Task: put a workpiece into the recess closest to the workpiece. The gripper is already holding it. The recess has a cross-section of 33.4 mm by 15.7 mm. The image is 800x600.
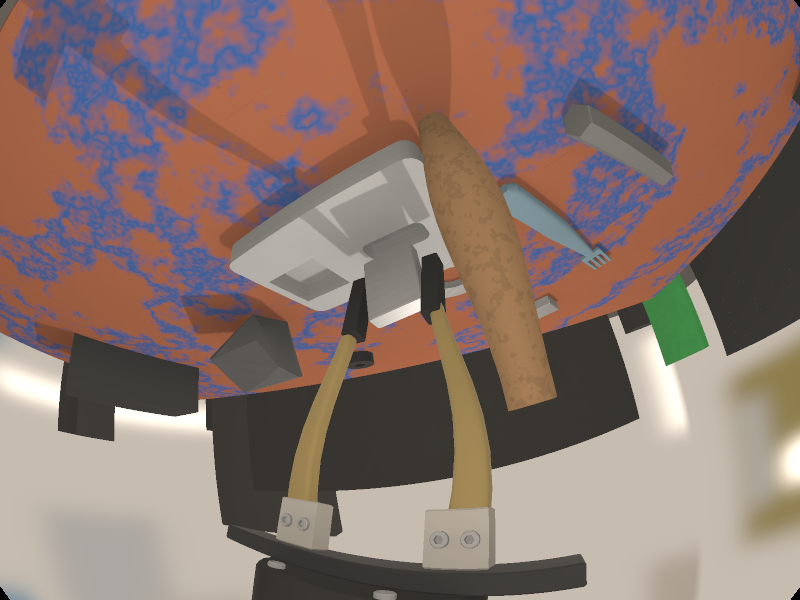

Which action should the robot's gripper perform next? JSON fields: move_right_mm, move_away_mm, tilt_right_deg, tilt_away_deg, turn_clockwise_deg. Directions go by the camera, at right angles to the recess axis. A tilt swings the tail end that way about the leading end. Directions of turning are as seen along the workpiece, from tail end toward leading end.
{"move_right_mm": 4.2, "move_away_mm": -5.4, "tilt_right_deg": 0, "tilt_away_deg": 12, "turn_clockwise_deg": 0}
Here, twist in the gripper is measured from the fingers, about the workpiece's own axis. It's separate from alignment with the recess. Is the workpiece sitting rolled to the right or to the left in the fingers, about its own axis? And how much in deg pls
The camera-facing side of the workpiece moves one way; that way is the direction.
left, 1°
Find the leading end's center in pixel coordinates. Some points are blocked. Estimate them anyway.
(390, 257)
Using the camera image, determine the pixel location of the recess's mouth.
(395, 242)
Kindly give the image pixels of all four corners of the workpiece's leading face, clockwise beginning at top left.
(364, 264), (408, 241), (416, 251), (372, 273)
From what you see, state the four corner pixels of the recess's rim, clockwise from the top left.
(358, 248), (419, 220), (432, 236), (375, 261)
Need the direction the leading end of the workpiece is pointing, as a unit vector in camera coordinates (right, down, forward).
[-0.14, -0.78, 0.61]
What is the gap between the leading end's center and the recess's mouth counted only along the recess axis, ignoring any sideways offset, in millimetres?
5 mm
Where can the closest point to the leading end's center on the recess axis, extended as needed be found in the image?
(397, 250)
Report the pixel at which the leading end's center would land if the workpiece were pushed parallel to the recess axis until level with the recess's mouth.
(388, 249)
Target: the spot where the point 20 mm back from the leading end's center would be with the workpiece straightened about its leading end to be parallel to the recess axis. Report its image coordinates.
(396, 292)
